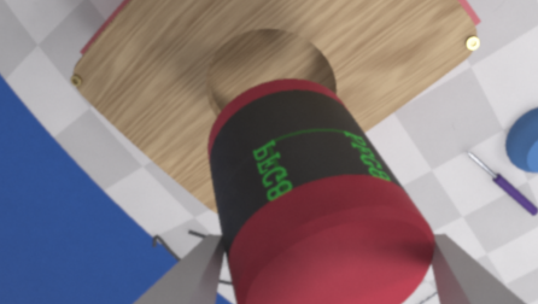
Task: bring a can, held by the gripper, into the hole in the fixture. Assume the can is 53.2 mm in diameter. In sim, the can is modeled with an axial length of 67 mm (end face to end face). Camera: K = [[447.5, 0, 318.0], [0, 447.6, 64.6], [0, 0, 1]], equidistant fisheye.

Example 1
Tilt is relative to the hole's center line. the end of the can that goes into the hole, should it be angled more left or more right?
right
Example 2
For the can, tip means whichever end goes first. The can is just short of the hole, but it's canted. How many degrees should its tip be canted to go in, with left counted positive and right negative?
-18°
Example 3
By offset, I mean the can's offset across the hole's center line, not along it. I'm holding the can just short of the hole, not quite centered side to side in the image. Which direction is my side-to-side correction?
Leftward.
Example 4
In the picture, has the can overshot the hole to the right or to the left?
It has overshot to the right.
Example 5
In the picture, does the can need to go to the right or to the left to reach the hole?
It needs to go to the left.
